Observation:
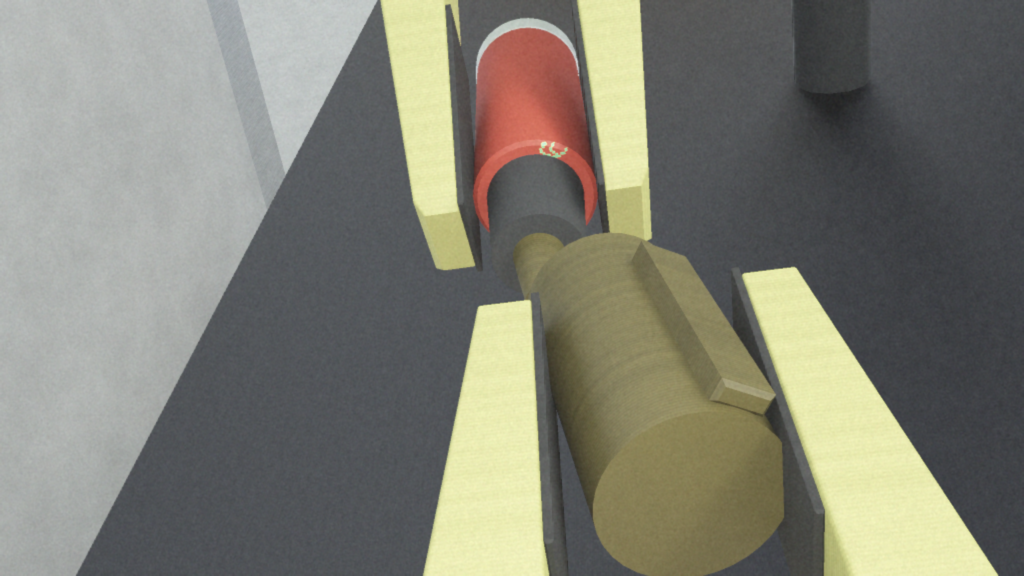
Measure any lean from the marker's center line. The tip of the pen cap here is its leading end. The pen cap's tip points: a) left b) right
a
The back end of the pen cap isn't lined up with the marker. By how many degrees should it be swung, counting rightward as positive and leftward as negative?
-8.0°
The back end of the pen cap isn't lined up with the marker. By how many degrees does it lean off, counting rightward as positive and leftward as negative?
+8.0°
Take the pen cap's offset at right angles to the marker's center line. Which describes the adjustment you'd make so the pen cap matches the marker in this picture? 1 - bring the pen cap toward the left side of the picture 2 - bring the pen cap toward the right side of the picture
1
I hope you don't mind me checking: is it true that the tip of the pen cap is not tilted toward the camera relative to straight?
Yes
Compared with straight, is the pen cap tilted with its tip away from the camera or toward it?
It's tilted with its tip away from the camera.
